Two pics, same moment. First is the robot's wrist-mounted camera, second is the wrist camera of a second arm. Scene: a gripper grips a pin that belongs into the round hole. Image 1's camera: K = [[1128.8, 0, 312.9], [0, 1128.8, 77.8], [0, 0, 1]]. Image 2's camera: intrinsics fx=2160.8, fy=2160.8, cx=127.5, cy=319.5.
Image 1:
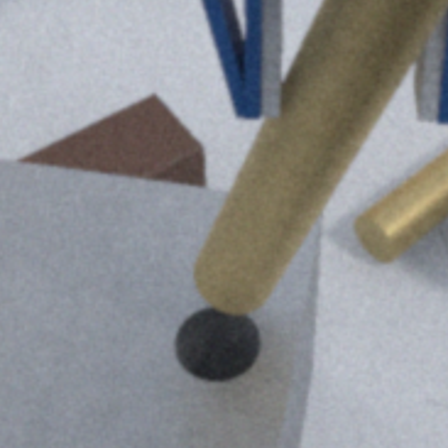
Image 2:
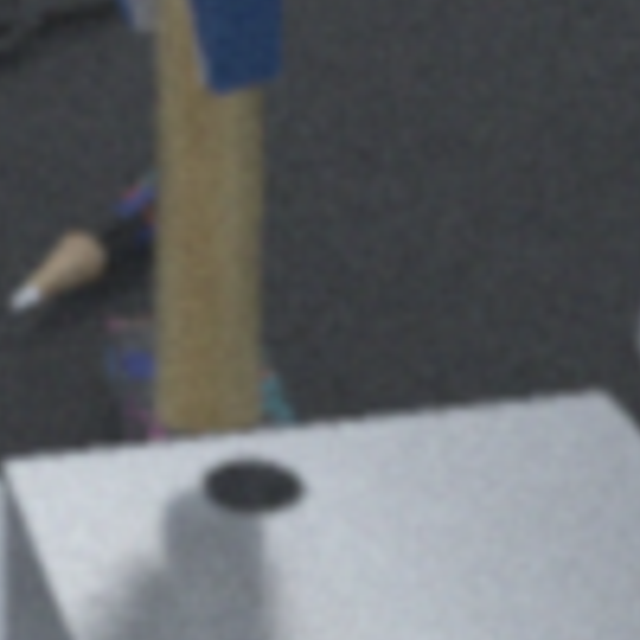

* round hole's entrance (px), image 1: (217, 342)
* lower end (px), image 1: (233, 276)
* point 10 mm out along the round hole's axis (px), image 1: (215, 303)
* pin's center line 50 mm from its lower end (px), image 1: (353, 59)
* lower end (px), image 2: (208, 419)
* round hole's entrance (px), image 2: (253, 485)
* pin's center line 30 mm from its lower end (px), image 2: (209, 160)
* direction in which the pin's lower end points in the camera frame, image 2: [0.00, 0.98, 0.19]
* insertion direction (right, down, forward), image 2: [-0.03, 0.88, 0.47]
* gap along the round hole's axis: 9.0 mm
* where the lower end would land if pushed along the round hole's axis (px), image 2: (205, 485)
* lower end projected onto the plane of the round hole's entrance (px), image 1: (234, 312)
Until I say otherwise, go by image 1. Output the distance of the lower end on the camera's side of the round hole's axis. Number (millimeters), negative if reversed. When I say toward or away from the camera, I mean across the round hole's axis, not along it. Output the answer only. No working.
-5.0
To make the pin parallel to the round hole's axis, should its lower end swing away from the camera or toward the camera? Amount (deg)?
toward, 7°
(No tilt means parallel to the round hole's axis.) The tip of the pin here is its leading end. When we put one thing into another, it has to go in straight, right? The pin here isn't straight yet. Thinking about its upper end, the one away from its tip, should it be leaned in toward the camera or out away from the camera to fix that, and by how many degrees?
Out away from the camera, 7 degrees.
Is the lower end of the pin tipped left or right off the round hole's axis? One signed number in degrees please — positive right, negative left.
-16
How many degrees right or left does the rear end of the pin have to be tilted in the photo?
16° left.
